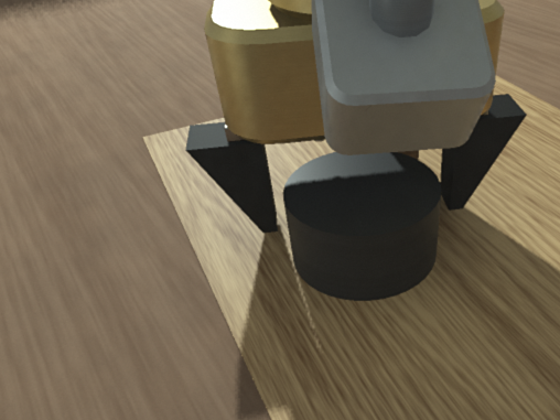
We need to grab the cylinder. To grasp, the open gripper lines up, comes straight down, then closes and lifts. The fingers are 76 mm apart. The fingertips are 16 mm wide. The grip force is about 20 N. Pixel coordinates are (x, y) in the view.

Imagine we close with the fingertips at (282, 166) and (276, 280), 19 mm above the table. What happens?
It slips out as the fingers close.
